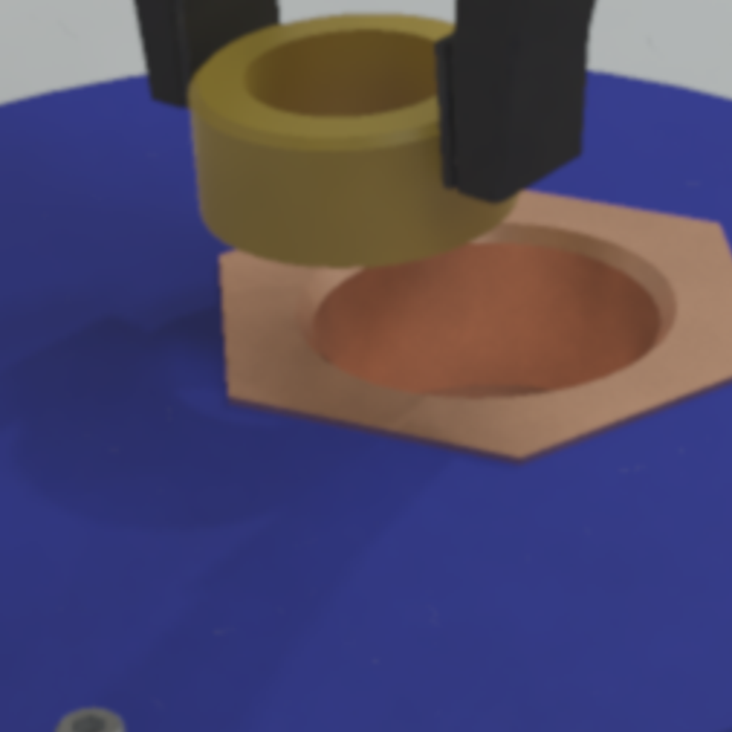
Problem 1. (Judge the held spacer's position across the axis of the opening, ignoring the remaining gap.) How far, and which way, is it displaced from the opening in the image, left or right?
15.1 mm left
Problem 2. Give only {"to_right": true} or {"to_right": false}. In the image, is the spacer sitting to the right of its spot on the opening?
{"to_right": false}
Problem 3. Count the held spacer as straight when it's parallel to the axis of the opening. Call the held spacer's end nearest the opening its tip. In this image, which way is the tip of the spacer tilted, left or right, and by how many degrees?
Right, 2 degrees
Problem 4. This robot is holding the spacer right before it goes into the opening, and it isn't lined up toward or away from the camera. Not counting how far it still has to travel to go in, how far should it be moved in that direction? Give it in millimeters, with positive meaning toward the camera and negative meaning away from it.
+2.0 mm
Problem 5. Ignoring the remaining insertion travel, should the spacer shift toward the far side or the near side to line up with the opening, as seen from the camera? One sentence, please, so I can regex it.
It should shift toward the near side.
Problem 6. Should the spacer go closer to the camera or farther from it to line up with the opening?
Closer
